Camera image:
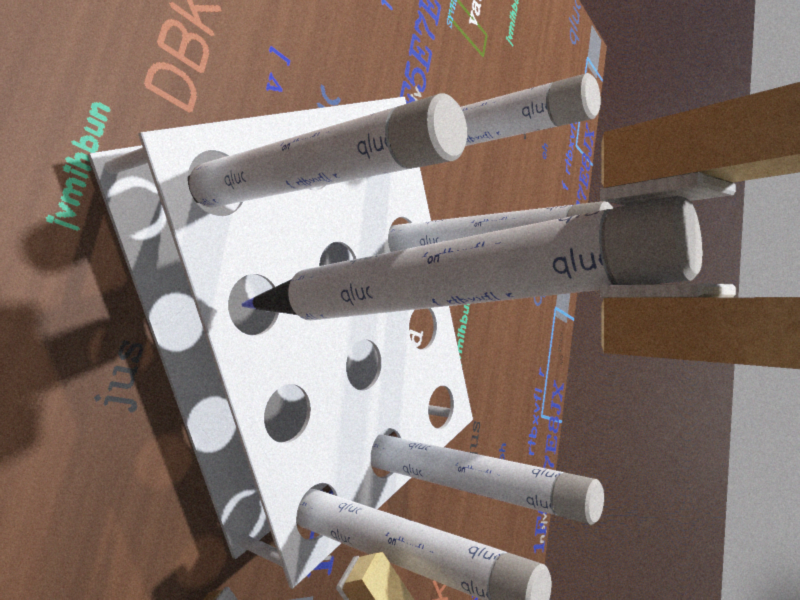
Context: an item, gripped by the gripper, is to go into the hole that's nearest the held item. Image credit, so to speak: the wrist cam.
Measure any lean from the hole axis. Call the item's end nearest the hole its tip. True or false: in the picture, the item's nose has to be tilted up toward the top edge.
True

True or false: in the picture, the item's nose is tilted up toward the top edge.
False

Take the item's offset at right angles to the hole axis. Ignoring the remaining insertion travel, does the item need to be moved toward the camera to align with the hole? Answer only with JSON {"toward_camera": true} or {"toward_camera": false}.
{"toward_camera": false}

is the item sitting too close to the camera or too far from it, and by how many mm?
too close to the camera, 12.5 mm
